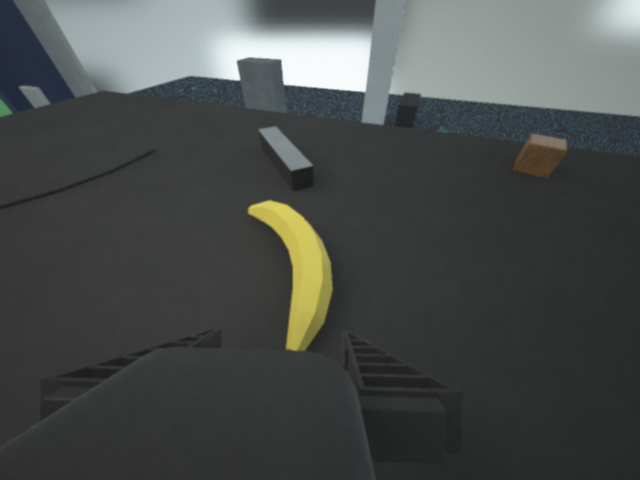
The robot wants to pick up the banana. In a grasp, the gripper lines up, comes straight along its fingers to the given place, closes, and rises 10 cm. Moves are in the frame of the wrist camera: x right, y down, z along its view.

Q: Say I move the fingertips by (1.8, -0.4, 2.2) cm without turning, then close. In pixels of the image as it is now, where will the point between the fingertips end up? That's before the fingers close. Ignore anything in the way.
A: (313, 318)

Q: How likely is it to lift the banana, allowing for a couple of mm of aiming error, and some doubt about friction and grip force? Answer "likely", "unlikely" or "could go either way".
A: likely

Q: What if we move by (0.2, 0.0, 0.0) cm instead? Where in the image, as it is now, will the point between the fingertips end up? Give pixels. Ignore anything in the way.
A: (285, 338)

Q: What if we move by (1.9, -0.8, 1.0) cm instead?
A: (314, 319)

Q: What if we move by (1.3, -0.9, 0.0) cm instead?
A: (303, 322)
